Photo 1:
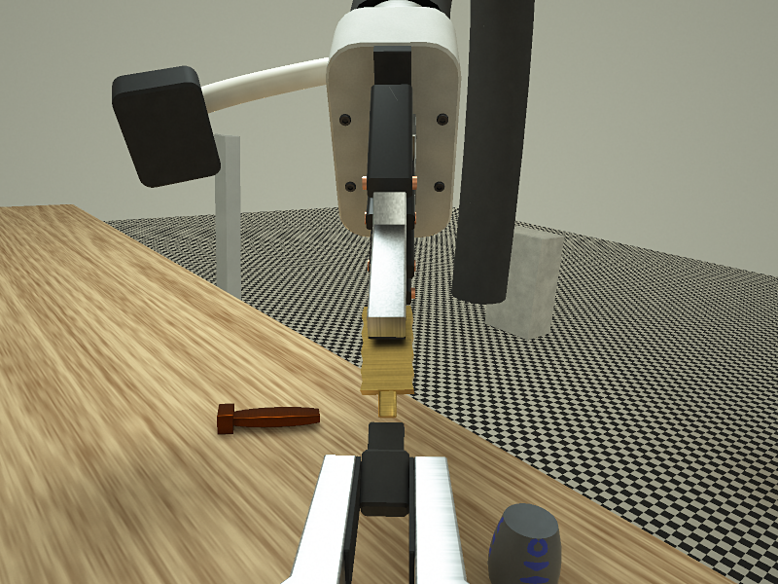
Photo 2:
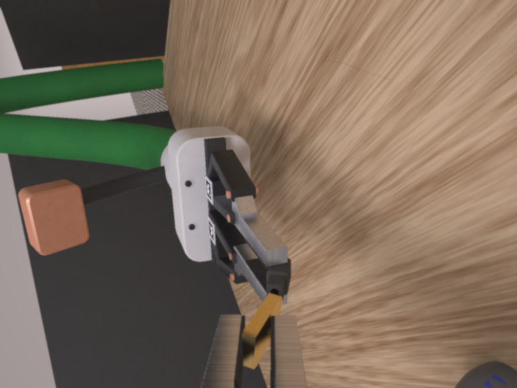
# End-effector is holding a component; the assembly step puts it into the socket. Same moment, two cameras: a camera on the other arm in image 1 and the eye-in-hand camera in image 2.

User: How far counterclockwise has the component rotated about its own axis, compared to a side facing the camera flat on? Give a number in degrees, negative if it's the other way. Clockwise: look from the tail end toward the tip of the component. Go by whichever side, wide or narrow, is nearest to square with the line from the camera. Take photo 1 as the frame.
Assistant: -5
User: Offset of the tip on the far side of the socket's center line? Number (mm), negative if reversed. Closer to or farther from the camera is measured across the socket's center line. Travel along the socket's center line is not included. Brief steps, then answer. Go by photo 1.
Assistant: Photo 1: tip at (387, 416), socket at (386, 427)
Photo 2: tip at (279, 300), socket at (274, 294)
Let g be the gap along the axis, d the offset away from photo 1's camera, and s the offset to the right in photo 1
s ≈ 0.1 mm
In photo 1 it looks 3.0 mm out along the axis: 0.92 g - 0.4 d = 3.0
In photo 2 it looks 2.9 mm across the axis (right is positive): 0.97 d + 0.24 s = 2.9
Solving: g = 4.5 mm, d = 3.0 mm
=> +3.0
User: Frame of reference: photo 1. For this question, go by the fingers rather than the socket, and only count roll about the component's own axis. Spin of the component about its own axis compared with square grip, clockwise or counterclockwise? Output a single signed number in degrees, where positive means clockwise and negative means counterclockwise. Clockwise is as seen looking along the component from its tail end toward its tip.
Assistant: +3
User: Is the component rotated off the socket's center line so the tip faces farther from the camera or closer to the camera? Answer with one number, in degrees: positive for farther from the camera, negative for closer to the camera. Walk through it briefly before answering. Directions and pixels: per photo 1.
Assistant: Tip at (387, 416)
20 mm back along its center line: (387, 353)
If it were straight, that would be at (389, 358)
The difference has a component of 6.9 px closer to the camera
At about 1.6 px/mm, that's 6.9 / 1.6 = 4.3 mm
Its tail end leans asin(4.3 / 20) = 12° that way, so its tip points farther from the camera
=> +12
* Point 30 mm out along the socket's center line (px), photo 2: (263, 338)
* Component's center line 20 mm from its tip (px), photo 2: (263, 327)
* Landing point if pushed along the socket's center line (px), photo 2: (280, 294)
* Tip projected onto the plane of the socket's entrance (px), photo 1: (387, 431)
